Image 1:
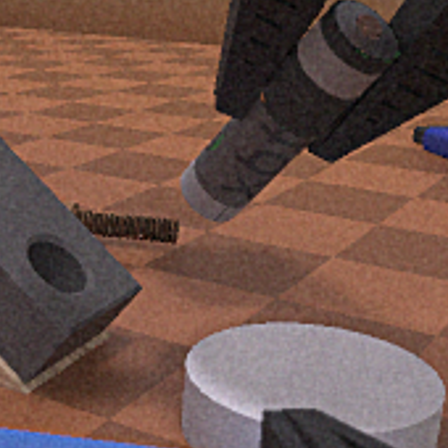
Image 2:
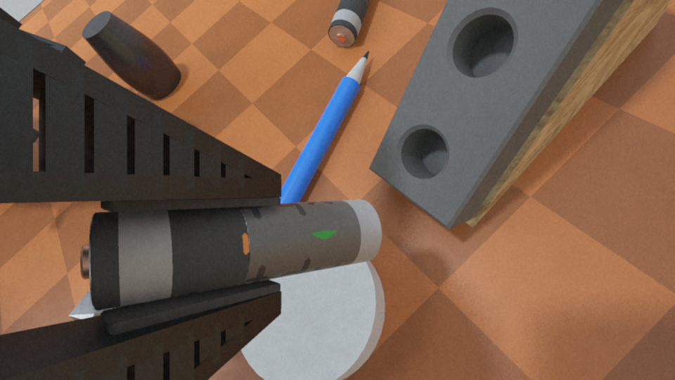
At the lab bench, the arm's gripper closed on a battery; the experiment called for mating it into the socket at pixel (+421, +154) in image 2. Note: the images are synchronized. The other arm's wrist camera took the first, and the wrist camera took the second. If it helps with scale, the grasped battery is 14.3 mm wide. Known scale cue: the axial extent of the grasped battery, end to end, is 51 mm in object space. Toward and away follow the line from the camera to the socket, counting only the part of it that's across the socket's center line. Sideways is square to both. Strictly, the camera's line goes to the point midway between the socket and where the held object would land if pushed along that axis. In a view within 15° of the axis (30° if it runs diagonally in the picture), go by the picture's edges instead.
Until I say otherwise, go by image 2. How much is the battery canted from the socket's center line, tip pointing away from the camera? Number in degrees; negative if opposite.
-13

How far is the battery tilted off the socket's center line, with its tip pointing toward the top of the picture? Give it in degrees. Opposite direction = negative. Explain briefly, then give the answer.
Tip at x=362, y=230
50 mm back along its center line: x=93, y=260
If it were straight, that would be at x=102, y=314
The difference has a component of 46.3 px toward the top of the picture
At about 7.52 px/mm, that's 46.3 / 7.52 = 6.2 mm
Its back end leans asin(6.2 / 50) = 7° that way, so its tip points toward the bottom of the picture
Answer: -7

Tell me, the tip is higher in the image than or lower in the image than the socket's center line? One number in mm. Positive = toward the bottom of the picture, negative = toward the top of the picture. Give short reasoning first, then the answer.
Tip at x=362, y=230, socket at x=421, y=154
Gap along the axis ≈ 32.3 mm
Pushed straight in, it lands at x=428, y=208
Its miss has a component of 54.8 px toward the bottom of the picture
Scale that way ≈ 3.29 px/mm
Offset = 54.8 / 3.29 = 16.7 mm
Answer: 16.7
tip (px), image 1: x=208, y=194
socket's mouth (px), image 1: x=60, y=263
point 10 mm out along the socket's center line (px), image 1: x=84, y=233
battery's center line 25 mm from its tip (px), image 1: x=279, y=120
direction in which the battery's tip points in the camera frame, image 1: [-0.41, 0.48, 0.77]
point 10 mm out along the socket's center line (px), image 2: x=403, y=155
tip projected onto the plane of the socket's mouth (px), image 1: x=122, y=290

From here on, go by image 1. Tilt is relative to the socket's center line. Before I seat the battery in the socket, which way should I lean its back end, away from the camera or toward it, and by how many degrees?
Away from the camera, by 15 degrees.

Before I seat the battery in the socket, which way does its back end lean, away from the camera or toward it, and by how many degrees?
Toward the camera, by 15 degrees.

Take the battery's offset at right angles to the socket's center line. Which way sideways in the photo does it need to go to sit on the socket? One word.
left

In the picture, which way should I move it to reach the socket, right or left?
left
